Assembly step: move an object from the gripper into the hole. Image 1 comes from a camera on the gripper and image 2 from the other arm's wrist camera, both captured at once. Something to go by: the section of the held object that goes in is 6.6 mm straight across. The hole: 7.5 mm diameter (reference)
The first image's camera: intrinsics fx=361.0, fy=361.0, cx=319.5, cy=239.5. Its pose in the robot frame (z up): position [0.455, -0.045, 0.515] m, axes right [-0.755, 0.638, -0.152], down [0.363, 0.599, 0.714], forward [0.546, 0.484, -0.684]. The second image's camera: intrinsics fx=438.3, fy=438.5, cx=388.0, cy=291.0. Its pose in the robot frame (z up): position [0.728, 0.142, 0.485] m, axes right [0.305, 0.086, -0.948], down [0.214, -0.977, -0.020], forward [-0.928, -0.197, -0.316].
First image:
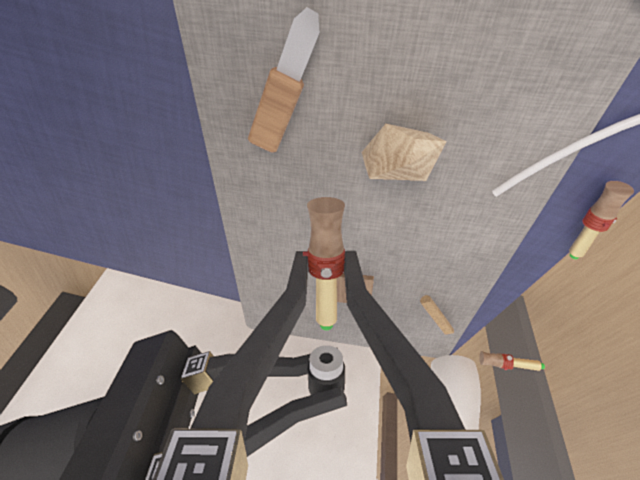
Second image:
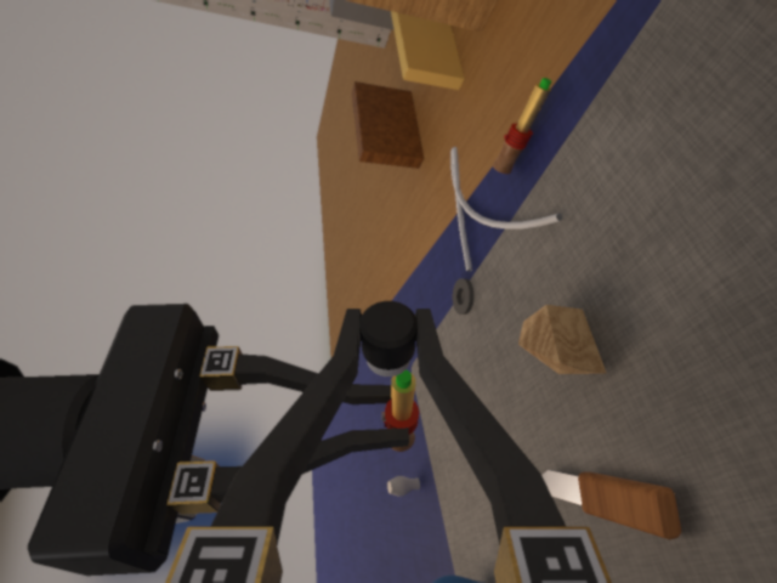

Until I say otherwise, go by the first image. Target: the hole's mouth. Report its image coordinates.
(326, 358)
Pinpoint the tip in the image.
(326, 326)
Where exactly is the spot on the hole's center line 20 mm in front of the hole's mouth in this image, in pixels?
(326, 329)
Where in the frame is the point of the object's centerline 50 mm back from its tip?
(326, 241)
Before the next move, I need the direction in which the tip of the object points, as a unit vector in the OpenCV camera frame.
[0.01, 0.86, 0.52]
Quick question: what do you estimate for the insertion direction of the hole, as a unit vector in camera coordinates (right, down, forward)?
[0.01, 0.86, 0.52]
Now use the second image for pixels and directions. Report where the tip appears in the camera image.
(404, 375)
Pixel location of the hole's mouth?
(388, 356)
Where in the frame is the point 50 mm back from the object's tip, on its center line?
(401, 423)
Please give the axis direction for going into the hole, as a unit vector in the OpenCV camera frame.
[0.00, -0.63, -0.77]
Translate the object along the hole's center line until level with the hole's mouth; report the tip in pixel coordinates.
(405, 355)
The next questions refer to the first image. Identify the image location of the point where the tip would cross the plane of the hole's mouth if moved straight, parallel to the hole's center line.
(326, 348)
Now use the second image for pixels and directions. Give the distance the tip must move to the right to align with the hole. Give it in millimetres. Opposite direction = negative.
-6.4
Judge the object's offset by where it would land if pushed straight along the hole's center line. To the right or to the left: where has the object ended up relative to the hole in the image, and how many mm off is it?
To the right, 6.4 mm
